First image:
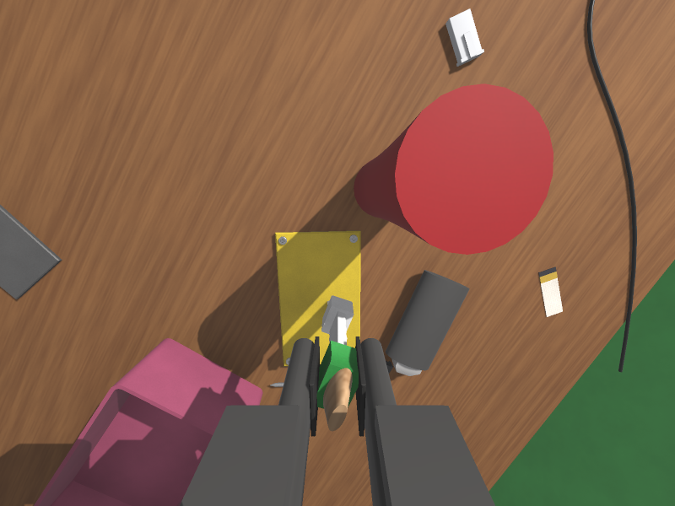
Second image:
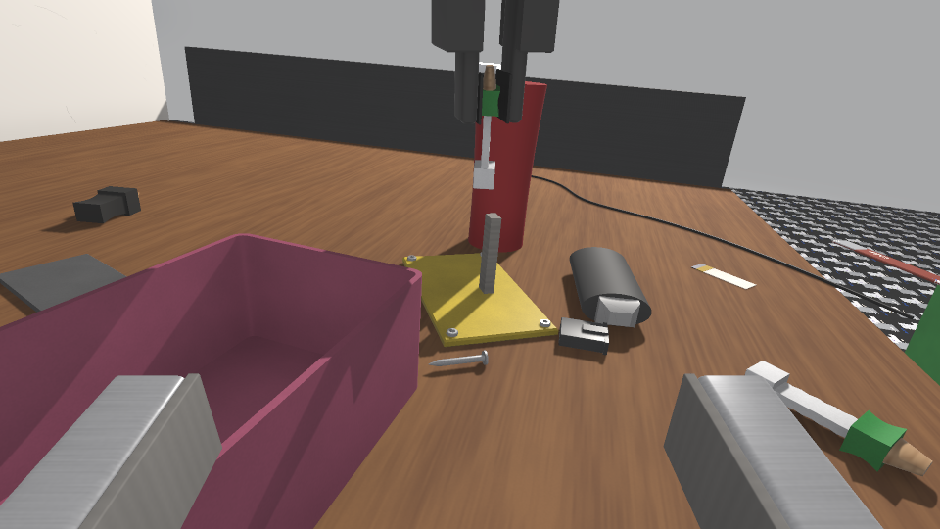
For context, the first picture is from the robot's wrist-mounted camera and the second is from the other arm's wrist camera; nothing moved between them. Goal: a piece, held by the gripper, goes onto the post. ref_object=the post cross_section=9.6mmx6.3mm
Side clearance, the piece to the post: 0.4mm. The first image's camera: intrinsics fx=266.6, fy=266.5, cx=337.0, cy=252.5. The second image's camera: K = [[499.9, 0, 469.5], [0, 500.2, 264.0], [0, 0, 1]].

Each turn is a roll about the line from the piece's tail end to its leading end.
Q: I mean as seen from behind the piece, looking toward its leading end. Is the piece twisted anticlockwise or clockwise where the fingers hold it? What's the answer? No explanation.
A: Clockwise
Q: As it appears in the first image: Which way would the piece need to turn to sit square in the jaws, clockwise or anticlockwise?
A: Anticlockwise
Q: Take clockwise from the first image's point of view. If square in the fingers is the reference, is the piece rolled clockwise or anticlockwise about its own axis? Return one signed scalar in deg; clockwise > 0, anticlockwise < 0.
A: +20
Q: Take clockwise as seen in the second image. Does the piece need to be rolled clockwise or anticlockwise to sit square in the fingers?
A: Anticlockwise
